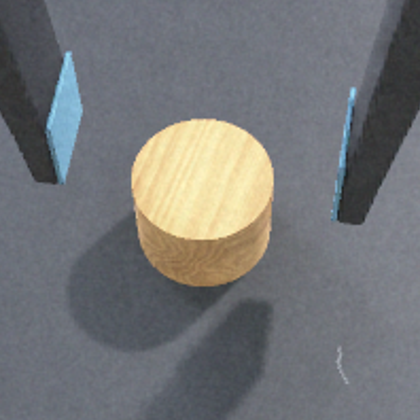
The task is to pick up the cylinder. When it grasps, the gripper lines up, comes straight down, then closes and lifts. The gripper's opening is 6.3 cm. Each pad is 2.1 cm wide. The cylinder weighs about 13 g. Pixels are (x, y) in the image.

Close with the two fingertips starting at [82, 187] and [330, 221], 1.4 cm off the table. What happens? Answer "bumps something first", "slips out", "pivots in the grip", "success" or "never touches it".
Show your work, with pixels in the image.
Way in: clear.
The fingers overlap it by 0.9 cm from their tips.
Width at the pads: 3.4 cm
Once gripped, the pads press on it head-on.
Weight: about 13 g
Center of mass: [203, 204], 0.2 cm horizontally from the middle of where it's gripped
The pads can hold that.
Answer: success
